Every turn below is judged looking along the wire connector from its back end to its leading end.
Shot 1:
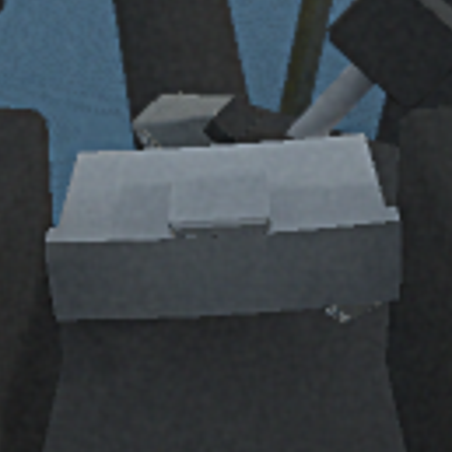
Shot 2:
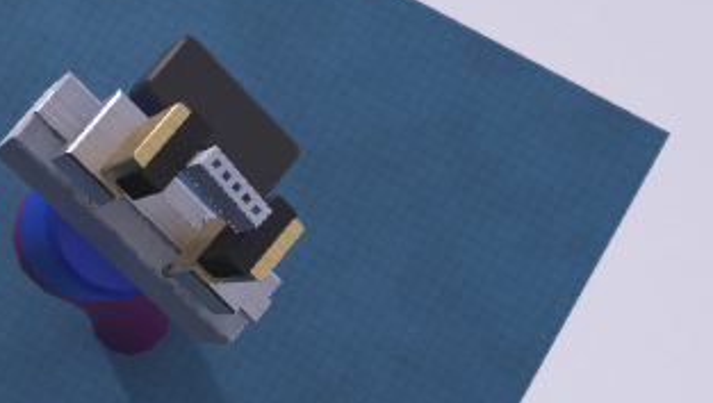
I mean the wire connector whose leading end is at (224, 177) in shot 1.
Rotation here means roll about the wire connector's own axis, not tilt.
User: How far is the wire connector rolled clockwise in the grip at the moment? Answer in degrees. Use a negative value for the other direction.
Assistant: -4.3
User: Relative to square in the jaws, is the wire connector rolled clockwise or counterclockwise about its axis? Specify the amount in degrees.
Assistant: 4.3° counterclockwise
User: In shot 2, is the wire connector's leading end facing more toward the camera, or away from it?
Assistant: Toward
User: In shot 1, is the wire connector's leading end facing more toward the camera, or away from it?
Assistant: Away
